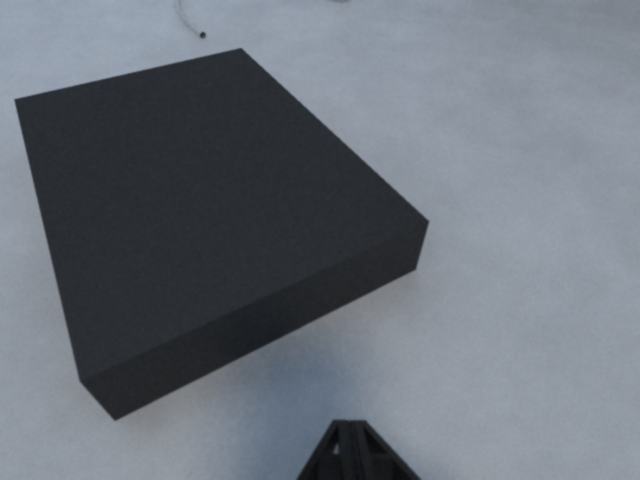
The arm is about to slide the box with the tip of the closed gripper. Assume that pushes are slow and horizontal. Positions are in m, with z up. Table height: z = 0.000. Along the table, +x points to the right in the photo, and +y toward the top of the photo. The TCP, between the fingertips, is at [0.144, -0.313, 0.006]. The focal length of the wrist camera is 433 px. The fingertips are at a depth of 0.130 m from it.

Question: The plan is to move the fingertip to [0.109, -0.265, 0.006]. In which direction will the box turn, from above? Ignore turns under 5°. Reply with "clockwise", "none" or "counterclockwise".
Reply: none
